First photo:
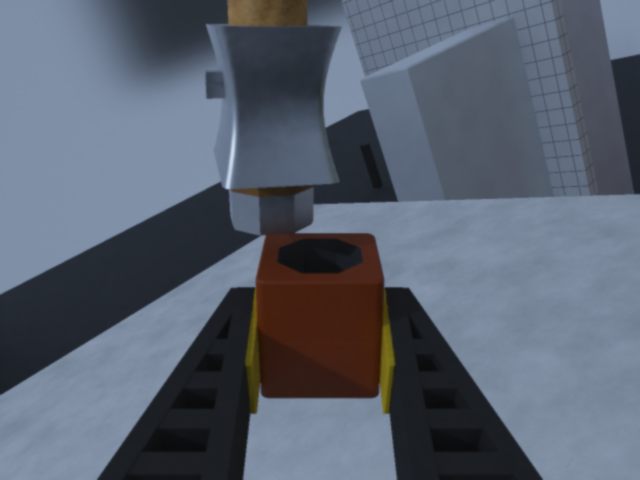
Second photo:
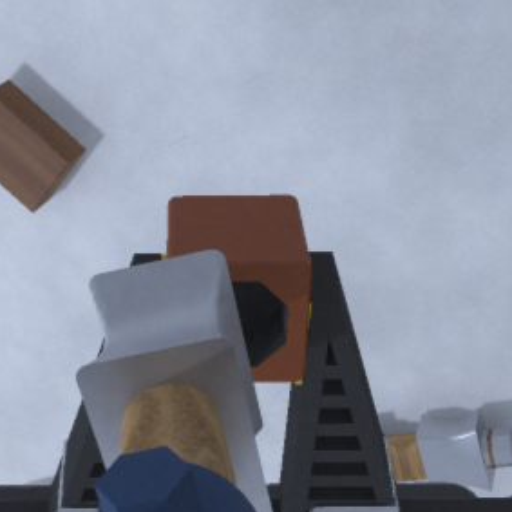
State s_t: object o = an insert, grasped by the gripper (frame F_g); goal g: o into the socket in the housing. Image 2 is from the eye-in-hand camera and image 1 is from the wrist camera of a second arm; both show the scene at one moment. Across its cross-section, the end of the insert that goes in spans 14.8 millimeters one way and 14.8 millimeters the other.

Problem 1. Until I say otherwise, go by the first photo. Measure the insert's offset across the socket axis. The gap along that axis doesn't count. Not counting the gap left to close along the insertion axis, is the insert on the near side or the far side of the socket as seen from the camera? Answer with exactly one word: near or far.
far
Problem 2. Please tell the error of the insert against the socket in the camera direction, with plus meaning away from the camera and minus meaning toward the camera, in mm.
+4 mm
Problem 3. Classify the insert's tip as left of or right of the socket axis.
Left
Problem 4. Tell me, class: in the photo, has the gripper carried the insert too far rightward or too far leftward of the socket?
It has carried it too far leftward.
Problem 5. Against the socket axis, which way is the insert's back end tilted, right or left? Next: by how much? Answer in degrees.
0°
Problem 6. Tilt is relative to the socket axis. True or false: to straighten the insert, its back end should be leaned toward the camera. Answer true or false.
true
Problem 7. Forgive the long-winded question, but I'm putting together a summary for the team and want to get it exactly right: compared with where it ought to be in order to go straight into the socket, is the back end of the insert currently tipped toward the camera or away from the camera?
Away
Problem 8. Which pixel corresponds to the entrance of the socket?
(320, 254)
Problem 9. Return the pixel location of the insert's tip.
(271, 221)
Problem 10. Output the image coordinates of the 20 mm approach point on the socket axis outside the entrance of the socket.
(320, 148)
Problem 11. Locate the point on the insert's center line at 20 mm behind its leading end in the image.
(268, 114)
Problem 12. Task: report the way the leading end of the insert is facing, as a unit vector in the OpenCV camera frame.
[-0.01, 0.93, 0.35]
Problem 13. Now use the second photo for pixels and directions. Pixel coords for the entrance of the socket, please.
(237, 325)
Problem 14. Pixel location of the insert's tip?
(179, 320)
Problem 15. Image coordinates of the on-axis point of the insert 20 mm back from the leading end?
(180, 391)
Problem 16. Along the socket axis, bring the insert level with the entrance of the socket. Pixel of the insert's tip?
(179, 303)
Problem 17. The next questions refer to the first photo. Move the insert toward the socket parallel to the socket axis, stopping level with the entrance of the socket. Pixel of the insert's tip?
(272, 246)
